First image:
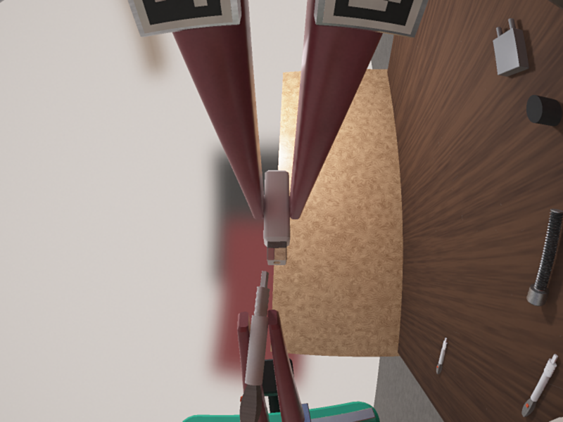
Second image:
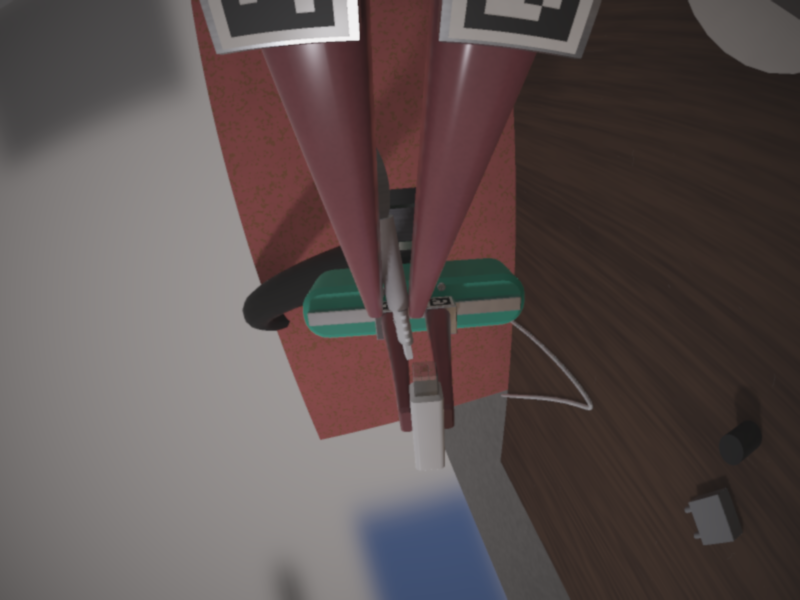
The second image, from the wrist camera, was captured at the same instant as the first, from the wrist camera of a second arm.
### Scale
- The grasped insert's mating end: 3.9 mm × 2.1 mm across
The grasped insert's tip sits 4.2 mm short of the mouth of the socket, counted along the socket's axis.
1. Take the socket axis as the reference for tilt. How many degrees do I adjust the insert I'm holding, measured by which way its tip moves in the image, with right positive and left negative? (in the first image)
-6°

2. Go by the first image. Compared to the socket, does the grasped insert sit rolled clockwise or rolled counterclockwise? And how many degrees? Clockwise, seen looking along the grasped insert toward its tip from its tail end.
Unclear from this view: somewhere between 1° counterclockwise and 41° counterclockwise. I'd look again from closer, or from another side.

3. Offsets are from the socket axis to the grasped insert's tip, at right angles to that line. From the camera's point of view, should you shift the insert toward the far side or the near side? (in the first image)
The far side

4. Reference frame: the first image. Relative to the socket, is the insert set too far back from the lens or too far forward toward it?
Too far forward toward the lens, 1.0 mm.

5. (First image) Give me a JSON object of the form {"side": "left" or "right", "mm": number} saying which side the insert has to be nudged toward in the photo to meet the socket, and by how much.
{"side": "right", "mm": 4.7}

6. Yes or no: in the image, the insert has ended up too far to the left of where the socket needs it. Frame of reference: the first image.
Yes

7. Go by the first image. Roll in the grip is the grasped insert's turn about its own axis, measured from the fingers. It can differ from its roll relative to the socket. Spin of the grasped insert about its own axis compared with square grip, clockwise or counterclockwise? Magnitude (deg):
Unclear from this view: probably between 21° clockwise and 19° counterclockwise. A closer look or another angle would help.

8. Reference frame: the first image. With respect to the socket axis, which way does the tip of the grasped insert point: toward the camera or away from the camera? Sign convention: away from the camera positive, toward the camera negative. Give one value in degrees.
-2

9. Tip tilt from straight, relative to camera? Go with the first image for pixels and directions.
2° toward the camera.
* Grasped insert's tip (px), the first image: (265,272)
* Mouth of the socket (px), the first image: (277,262)
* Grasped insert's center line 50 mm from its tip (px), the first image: (252,392)
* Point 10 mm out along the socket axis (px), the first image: (277,286)
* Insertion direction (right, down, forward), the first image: [-0.01, -0.92, 0.40]
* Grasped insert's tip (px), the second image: (409,356)
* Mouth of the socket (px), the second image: (424,368)
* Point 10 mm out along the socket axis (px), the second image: (422,340)
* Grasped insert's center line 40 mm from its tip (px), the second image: (385,237)
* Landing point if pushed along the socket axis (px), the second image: (410,367)
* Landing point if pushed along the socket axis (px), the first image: (265,262)

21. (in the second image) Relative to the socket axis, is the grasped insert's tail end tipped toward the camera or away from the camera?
Toward

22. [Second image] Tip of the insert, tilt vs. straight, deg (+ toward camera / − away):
-2°

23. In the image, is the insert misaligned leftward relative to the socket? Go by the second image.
Yes

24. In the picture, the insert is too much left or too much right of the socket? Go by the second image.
Too much left
